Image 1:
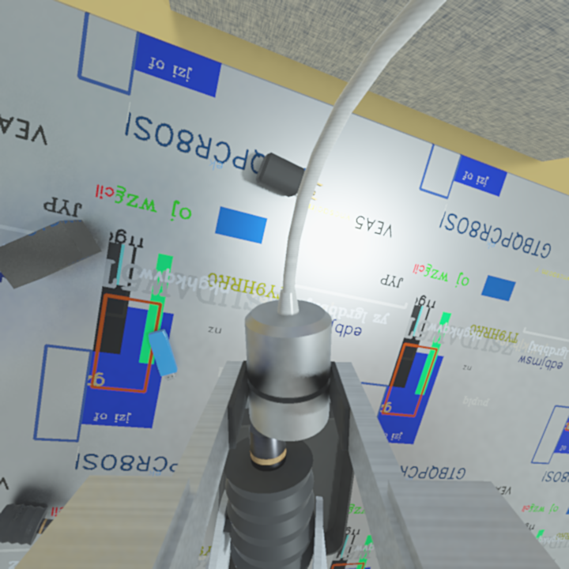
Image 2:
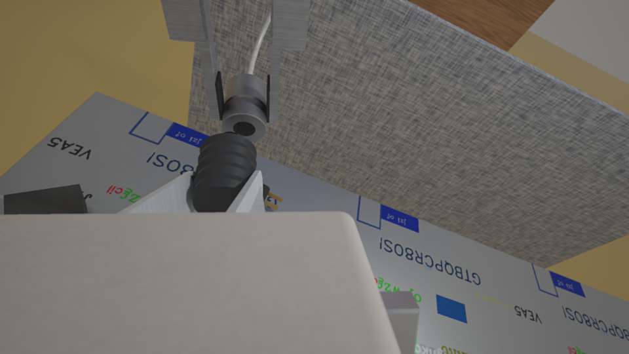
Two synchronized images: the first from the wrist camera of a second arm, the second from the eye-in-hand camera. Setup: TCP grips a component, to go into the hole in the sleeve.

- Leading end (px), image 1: [266, 426]
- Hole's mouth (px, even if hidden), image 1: [289, 411]
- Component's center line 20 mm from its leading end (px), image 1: [270, 484]
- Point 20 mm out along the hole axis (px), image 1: [289, 463]
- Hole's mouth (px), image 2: [244, 129]
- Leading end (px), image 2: [230, 139]
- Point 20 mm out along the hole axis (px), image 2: [241, 159]
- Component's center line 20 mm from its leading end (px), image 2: [227, 166]
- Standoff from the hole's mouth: 6 mm
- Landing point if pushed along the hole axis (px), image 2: [231, 130]
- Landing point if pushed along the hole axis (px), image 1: [266, 409]
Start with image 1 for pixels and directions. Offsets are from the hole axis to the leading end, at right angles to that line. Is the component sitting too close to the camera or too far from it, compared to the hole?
Too far
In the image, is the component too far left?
Yes
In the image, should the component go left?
No
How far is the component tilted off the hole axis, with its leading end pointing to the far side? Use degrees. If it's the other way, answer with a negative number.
9
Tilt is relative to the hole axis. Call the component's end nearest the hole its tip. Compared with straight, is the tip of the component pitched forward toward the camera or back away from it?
The tip is pitched back away from the camera.
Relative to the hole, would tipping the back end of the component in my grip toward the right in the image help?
No
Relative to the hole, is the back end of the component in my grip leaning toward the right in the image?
Yes
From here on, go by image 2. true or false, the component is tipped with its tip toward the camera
false
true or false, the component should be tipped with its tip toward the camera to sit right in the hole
true
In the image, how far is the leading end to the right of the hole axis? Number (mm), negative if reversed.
-7
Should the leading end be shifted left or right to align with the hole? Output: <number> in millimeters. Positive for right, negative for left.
7
